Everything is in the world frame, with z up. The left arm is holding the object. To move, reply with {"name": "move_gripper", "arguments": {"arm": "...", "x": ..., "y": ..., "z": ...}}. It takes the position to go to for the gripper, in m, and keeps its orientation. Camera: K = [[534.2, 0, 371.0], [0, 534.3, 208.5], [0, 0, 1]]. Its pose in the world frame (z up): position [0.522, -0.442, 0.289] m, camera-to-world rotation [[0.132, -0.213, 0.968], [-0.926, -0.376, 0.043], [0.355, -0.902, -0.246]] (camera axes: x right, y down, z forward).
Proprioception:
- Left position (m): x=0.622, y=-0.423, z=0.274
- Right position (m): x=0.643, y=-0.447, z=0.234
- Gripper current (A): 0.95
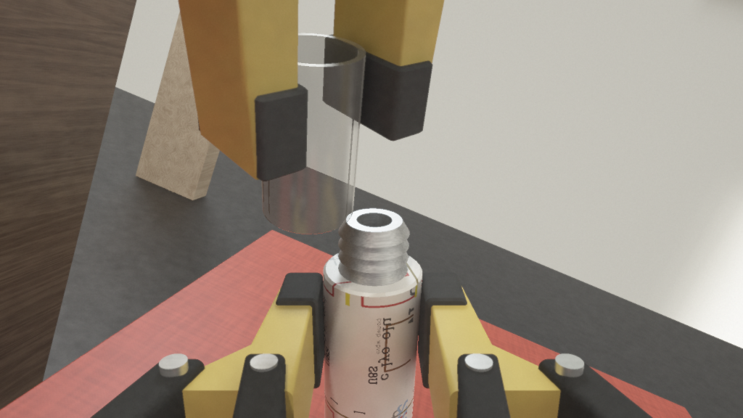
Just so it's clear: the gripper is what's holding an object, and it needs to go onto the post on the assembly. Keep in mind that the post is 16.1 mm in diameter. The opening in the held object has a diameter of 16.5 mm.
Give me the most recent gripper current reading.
0.95 A
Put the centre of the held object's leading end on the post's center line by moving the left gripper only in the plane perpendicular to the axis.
{"name": "move_gripper", "arguments": {"arm": "left", "x": 0.629, "y": -0.435, "z": 0.279}}
